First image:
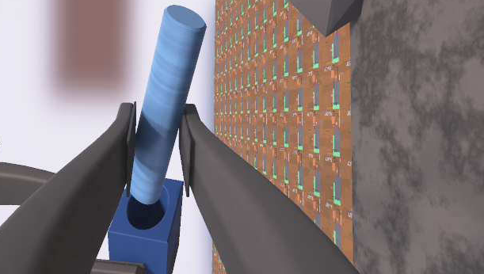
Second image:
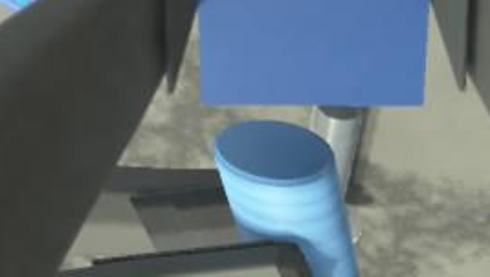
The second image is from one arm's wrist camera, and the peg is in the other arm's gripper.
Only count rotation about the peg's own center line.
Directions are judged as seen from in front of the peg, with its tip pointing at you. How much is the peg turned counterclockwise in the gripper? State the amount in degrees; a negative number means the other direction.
-11

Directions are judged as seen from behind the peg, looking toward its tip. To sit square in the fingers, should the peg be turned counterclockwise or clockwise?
Clockwise
